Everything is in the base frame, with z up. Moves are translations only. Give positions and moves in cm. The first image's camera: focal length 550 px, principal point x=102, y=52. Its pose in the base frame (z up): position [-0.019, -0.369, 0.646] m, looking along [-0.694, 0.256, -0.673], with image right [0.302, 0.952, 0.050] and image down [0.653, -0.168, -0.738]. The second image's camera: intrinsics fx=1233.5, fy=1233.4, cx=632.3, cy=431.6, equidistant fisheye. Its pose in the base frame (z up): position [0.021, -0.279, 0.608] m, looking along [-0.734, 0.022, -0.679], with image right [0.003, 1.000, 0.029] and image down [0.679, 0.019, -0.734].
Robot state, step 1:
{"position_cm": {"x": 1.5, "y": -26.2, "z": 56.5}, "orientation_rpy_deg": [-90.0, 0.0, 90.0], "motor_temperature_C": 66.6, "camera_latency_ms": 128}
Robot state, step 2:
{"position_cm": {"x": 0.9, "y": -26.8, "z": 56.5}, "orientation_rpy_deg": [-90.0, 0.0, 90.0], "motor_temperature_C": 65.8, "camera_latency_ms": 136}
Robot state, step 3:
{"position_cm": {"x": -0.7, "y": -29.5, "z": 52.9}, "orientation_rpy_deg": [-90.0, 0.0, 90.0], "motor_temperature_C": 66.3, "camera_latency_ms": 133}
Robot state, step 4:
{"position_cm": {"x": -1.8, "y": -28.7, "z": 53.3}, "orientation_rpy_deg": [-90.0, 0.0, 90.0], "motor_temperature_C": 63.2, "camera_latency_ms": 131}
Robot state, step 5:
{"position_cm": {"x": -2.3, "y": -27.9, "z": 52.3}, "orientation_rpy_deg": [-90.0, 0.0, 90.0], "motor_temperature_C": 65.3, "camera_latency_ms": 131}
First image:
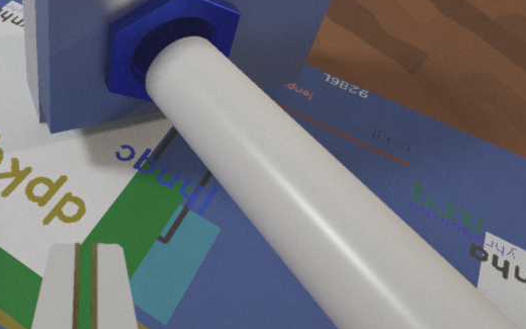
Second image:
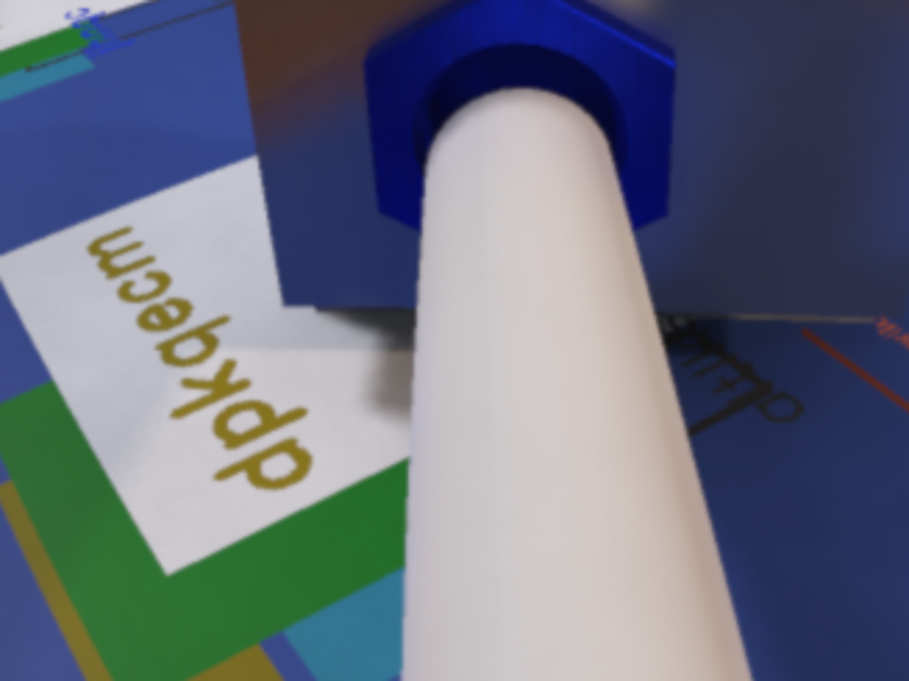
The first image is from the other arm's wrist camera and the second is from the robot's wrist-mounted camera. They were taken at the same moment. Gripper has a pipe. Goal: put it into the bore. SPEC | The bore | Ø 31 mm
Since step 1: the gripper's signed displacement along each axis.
{"x": -3.8, "y": -1.7, "z": -4.2}

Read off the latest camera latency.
131 ms
